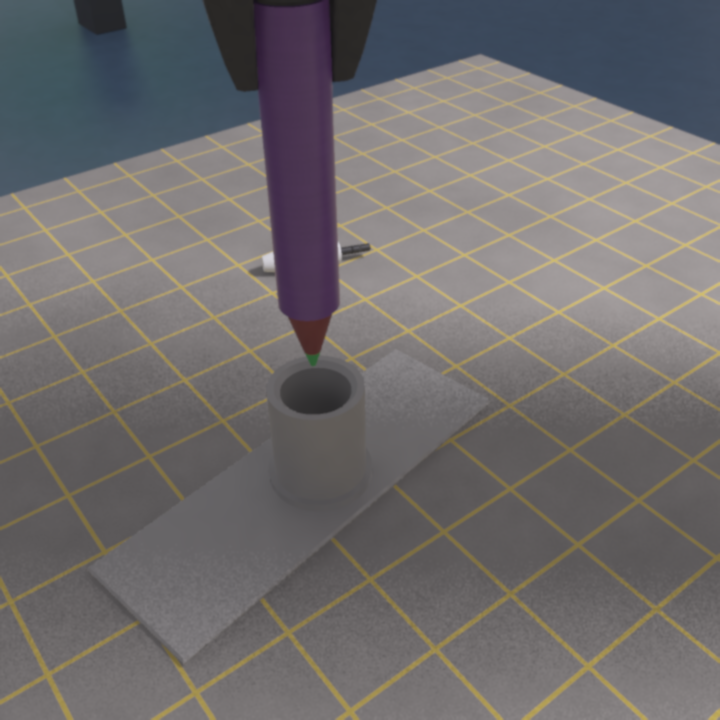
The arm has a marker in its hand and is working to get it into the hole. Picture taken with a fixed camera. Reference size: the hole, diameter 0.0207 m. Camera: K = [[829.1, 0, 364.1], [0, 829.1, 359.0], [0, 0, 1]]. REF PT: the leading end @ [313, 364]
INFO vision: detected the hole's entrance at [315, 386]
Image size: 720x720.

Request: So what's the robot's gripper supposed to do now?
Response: It's lined up and straight, so push it straight in.
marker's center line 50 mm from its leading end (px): [302, 206]
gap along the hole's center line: 6.9 mm
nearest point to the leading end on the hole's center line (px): [314, 367]
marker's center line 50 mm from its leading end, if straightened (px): [302, 206]
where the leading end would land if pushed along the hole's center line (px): [314, 383]
